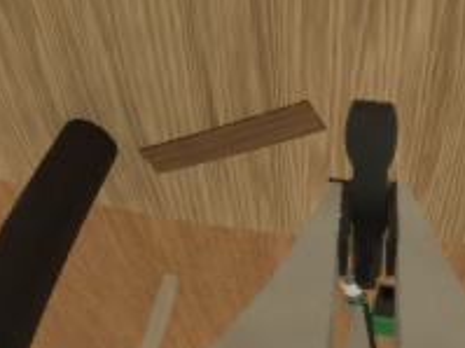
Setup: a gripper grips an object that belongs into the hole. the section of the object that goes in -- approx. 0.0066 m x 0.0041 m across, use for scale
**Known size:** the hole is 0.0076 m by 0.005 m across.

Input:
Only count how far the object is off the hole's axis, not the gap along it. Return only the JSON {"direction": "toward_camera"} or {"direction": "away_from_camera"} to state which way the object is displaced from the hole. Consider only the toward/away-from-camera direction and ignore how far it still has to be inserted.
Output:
{"direction": "toward_camera"}
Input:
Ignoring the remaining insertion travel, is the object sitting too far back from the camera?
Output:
No.
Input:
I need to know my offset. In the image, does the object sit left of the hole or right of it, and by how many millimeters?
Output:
Left of it, 8.7 mm
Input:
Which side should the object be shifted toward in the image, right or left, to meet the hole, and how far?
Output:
Right, 8.7 mm
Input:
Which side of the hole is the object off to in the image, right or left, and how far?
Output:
Left, 8.7 mm
